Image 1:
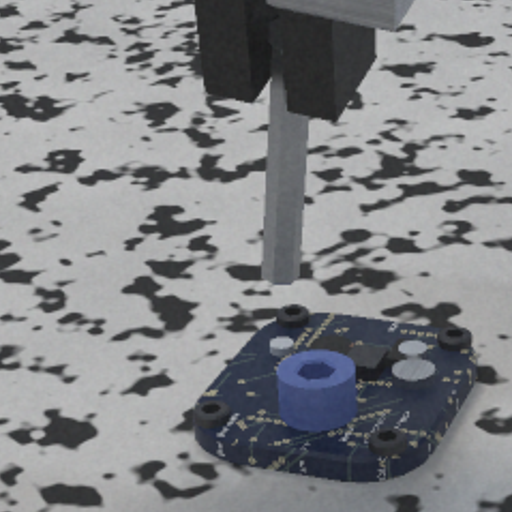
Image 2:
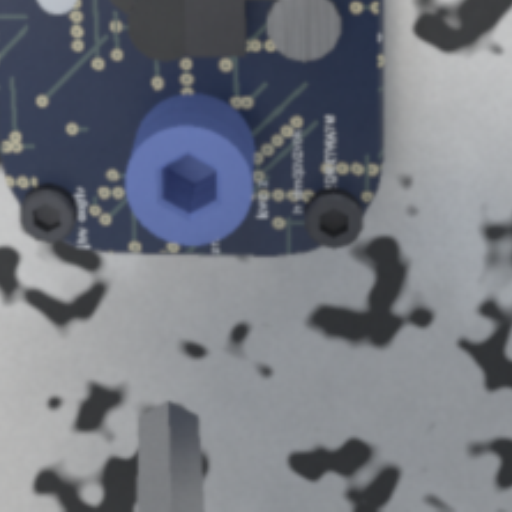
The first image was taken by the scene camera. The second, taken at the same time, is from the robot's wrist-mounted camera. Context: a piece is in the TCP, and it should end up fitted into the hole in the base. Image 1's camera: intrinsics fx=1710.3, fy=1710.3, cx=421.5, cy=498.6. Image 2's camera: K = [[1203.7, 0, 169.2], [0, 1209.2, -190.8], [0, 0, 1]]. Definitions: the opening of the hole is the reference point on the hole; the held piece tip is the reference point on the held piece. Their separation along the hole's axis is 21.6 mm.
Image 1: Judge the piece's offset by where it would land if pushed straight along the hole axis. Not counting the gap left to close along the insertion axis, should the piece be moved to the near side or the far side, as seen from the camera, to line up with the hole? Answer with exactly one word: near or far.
far
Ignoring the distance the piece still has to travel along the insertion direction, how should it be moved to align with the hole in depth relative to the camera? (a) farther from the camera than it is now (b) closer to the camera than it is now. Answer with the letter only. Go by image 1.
a
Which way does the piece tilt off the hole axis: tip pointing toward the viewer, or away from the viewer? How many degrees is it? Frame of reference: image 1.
Away, 1 deg
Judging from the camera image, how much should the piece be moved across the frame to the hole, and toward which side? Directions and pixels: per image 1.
4.6 mm toward the right
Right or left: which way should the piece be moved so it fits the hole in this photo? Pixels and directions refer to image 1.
right
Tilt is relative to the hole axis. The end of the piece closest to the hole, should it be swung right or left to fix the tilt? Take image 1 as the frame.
It should be swung right.
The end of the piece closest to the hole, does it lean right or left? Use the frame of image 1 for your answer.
It leans left.
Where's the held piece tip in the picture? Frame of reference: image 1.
[280, 278]
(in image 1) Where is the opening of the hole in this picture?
[315, 369]
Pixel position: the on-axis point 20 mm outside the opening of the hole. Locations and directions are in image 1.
[308, 258]
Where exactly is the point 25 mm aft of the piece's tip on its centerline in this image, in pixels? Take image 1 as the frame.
[288, 122]
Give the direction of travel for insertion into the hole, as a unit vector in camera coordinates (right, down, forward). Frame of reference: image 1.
[0.02, 0.83, 0.55]
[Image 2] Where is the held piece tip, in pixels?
[169, 429]
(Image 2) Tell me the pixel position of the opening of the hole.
[188, 186]
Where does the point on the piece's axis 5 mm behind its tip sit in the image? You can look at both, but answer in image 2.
[169, 469]
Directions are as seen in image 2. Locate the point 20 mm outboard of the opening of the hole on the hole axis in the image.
[169, 300]
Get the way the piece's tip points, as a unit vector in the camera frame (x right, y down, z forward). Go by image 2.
[-0.02, -0.15, 0.99]
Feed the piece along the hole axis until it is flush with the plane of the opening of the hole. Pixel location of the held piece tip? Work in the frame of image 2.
[189, 285]
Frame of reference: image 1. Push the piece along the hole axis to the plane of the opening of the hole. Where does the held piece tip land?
[289, 401]
